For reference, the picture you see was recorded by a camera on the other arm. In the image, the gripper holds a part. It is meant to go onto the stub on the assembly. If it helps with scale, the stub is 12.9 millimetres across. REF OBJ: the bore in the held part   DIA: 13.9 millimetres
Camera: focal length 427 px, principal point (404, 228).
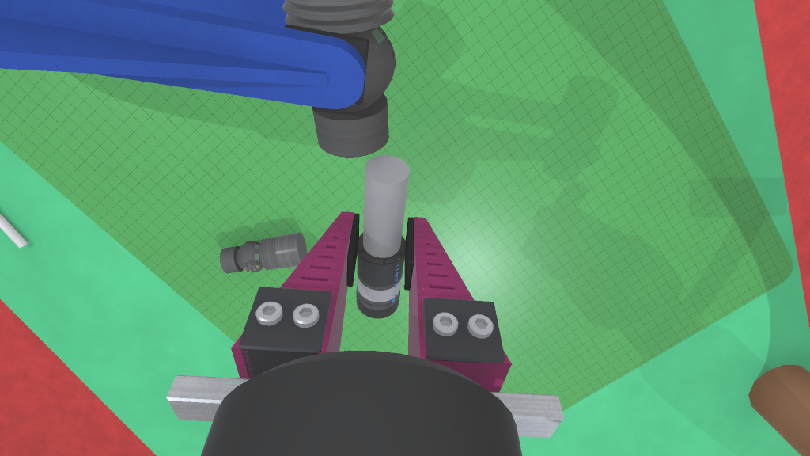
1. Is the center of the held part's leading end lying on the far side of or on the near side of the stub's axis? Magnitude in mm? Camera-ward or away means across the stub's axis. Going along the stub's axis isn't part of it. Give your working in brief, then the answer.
Leading end at (353, 138), stub at (387, 169)
Gap along the axis ≈ 3.5 mm
Pushed straight on, it lands at (353, 148)
Its miss has a component of 19.1 px to the far side
Scale that way ≈ 2.13 px/mm
Offset = 19.1 / 2.13 = 9.0 mm
So: 9.0 mm to the far side
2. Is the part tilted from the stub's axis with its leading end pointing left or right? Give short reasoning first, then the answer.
Leading end at (353, 138)
30 mm back along its center line: (341, 30)
If it were straight, that would be at (353, 35)
The difference has a component of 12.5 px left
At about 4.15 px/mm, that's 12.5 / 4.15 = 3.0 mm
Its rear end leans asin(3.0 / 30) = 6° that way, so its leading end points right
So: right
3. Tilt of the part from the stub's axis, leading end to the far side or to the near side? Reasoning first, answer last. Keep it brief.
Leading end at (353, 138)
30 mm back along its center line: (341, 30)
If it were straight, that would be at (353, 35)
The difference has a component of 4.4 px to the far side
At about 1.76 px/mm, that's 4.4 / 1.76 = 2.5 mm
Its rear end leans asin(2.5 / 30) = 5° that way, so its leading end points to the near side
So: near side
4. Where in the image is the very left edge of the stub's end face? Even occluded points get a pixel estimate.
(364, 168)
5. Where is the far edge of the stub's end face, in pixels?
(387, 155)
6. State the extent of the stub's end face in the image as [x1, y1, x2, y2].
[364, 155, 409, 184]
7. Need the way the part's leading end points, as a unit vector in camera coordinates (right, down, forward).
[0.02, 0.74, 0.67]
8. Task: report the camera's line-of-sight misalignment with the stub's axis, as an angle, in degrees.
51
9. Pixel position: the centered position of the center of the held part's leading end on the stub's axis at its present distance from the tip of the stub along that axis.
(387, 159)
